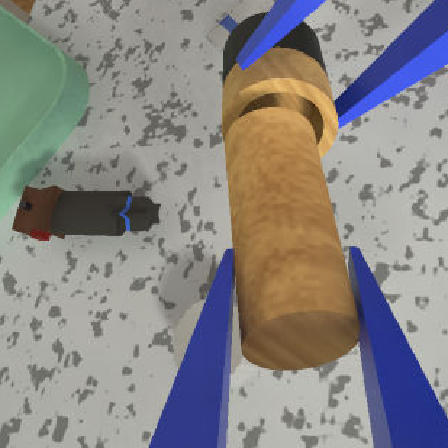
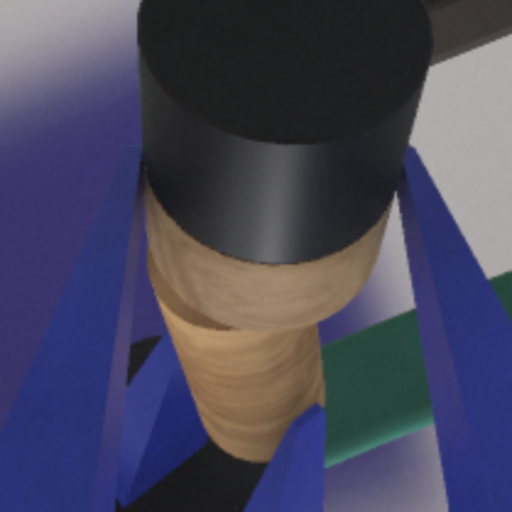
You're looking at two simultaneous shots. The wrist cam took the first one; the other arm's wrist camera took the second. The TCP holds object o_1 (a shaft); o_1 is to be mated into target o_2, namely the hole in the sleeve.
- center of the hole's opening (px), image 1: (280, 129)
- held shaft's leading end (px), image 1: (269, 141)
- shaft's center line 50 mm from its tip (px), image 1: (291, 278)
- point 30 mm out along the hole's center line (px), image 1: (286, 188)
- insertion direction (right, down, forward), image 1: [-0.07, -0.59, 0.80]
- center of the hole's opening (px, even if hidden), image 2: (264, 217)
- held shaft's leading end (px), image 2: (227, 249)
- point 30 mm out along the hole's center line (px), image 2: (255, 302)
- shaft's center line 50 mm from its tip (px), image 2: (253, 361)
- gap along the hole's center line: 11.9 mm
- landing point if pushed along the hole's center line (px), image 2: (229, 213)
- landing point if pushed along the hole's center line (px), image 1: (267, 119)
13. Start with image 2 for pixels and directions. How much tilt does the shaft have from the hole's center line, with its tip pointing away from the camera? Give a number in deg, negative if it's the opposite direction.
-3
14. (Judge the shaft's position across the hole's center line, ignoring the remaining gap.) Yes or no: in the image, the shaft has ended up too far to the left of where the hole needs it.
Yes
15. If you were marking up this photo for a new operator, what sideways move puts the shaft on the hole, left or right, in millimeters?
Right, 5.8 mm
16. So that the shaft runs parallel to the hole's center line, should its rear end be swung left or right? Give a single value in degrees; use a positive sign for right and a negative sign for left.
-8
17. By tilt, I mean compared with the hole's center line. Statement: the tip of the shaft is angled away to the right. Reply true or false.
false
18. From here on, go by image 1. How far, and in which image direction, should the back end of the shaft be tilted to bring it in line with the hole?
3° to the left
